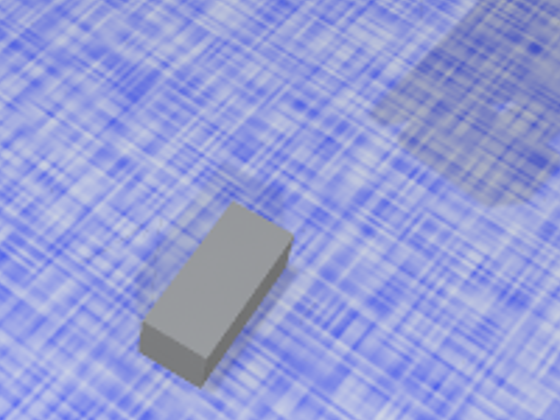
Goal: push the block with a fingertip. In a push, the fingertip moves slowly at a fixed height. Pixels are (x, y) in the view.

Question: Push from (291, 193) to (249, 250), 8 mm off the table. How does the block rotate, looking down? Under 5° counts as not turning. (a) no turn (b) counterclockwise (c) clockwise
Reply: a
